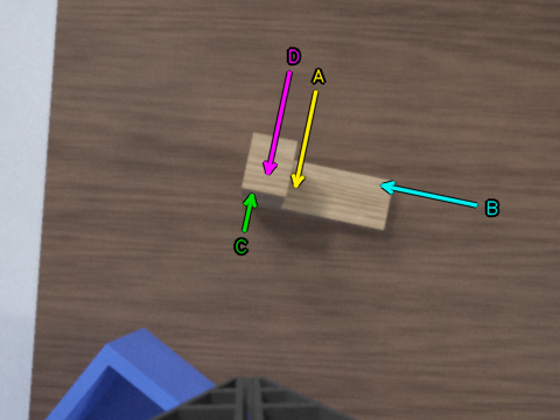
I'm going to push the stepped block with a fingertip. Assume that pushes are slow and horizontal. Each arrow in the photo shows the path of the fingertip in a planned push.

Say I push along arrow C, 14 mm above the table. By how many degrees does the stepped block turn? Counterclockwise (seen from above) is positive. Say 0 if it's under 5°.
-9

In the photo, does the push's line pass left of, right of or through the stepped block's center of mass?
Left of it

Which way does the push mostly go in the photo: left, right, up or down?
up

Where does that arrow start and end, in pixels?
From [244, 230] to [252, 195]
